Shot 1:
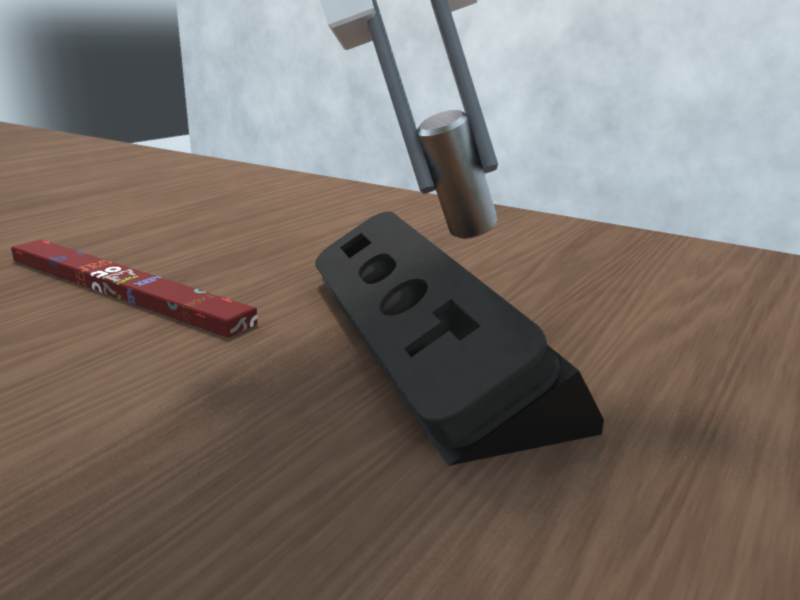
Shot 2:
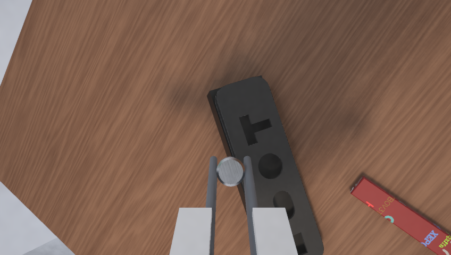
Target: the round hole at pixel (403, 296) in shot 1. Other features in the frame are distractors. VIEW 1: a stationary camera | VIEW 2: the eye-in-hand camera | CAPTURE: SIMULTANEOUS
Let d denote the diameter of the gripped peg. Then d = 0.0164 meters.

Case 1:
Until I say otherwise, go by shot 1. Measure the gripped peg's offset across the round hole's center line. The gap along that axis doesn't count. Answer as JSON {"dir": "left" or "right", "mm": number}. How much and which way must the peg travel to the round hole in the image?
{"dir": "left", "mm": 32.6}
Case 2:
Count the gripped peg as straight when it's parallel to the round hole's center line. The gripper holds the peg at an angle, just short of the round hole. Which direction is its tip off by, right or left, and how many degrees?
Left, 10 degrees
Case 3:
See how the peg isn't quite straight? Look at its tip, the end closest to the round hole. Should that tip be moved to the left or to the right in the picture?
Right
